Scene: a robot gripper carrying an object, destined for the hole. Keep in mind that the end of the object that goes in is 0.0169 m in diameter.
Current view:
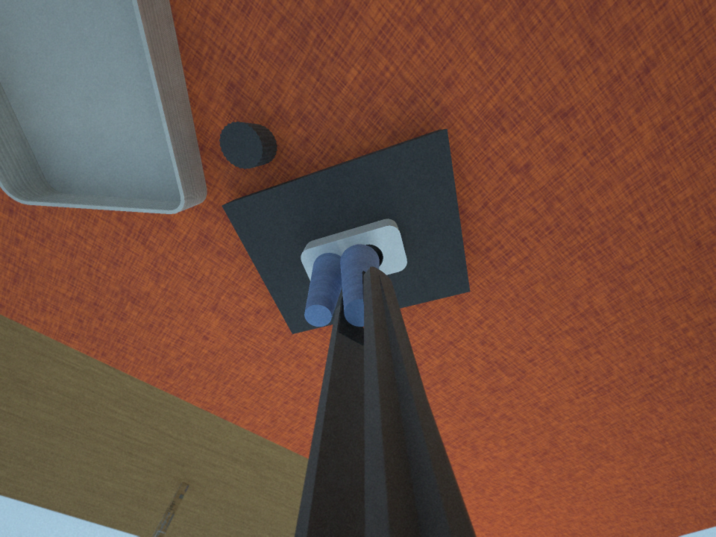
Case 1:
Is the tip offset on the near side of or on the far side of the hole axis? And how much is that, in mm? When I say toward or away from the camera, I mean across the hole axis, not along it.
4 mm to the near side

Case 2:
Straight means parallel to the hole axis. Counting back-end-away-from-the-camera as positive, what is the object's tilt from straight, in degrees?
-2 degrees

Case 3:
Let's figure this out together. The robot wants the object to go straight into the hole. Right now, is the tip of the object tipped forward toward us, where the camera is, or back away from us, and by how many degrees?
Back away from us, 2 degrees.
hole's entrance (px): [368, 257]
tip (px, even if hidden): [359, 254]
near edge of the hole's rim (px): [368, 245]
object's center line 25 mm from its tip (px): [359, 270]
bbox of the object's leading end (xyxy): [348, 243, 371, 265]
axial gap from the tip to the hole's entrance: 4 mm
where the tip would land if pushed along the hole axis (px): [359, 252]
